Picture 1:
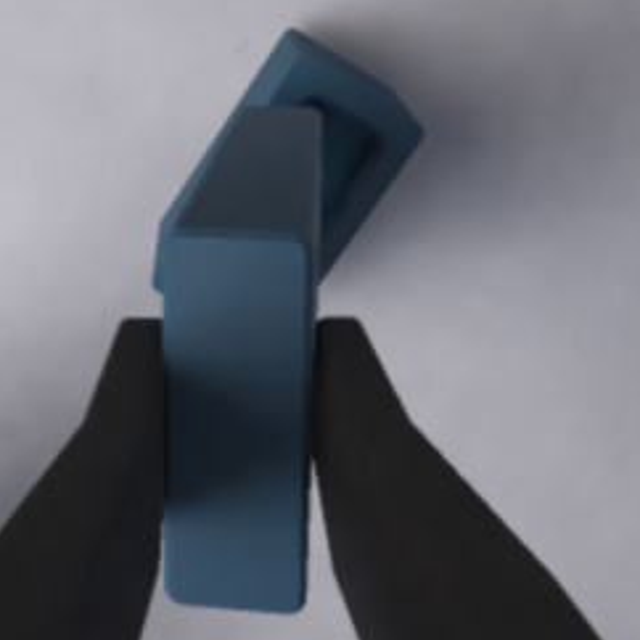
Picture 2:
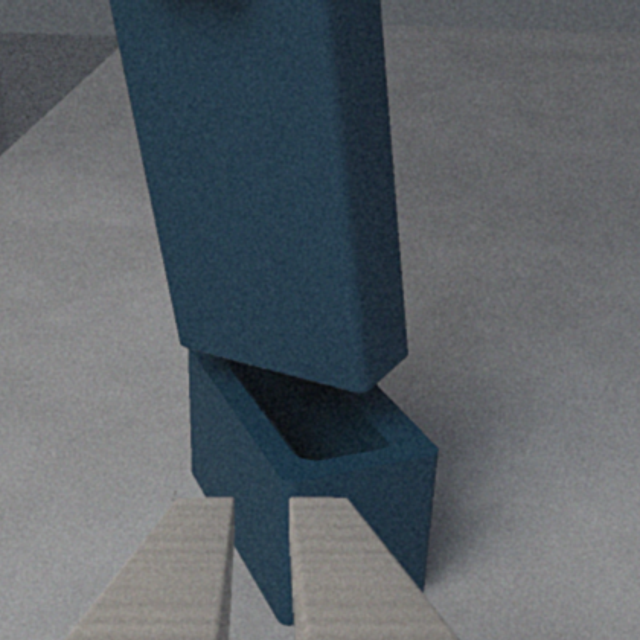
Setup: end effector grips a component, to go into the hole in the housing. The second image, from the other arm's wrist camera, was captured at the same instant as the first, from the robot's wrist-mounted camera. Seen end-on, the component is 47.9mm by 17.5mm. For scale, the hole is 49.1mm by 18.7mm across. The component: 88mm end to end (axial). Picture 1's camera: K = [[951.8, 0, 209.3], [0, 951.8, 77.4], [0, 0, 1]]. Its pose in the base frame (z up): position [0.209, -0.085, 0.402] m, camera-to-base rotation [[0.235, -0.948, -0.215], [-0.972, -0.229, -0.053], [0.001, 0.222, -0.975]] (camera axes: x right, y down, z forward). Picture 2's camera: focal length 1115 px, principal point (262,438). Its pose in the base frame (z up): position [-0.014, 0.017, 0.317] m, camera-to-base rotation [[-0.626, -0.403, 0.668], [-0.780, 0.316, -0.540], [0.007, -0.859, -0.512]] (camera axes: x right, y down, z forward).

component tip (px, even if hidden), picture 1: (277,219)
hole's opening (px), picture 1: (285,209)
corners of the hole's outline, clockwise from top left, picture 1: (311,95), (384,140), (260,318), (190,277)
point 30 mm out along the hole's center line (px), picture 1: (298,266)
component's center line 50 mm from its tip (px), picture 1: (259,309)
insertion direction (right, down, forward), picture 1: [0.00, -0.22, 0.98]
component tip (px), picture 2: (290,351)
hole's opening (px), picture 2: (302,392)
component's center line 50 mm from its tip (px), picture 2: (255,110)
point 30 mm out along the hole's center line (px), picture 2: (306,258)
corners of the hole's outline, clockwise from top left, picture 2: (223,350), (300,338), (394,441), (305,458)
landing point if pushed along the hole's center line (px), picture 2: (289,394)
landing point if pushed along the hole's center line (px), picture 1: (274,202)

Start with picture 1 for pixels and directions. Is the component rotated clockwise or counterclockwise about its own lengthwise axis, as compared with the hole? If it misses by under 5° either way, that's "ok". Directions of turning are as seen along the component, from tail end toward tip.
counterclockwise

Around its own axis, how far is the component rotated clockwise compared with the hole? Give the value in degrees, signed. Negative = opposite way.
-32

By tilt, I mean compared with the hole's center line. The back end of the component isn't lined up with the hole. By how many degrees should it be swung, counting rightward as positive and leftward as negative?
+6°

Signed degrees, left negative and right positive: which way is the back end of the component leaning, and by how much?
-6°

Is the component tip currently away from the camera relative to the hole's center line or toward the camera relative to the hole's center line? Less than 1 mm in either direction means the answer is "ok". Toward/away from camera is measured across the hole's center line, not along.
toward

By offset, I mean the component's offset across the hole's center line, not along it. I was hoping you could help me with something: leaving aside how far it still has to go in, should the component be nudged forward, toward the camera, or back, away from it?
back

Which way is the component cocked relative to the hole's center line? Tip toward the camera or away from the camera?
away

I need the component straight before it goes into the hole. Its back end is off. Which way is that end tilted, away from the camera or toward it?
Toward the camera.

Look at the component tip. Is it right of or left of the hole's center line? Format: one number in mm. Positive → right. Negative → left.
-2.1
